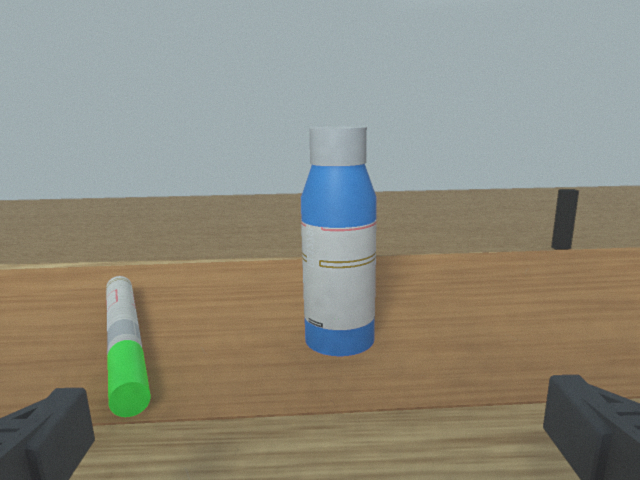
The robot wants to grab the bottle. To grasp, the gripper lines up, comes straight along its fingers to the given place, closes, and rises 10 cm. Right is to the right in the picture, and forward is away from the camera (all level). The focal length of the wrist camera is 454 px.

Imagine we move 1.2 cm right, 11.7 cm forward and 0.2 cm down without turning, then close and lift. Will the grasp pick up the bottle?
No

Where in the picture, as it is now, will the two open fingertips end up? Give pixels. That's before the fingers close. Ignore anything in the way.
(233, 261) and (453, 255)

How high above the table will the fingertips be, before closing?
5.3 cm
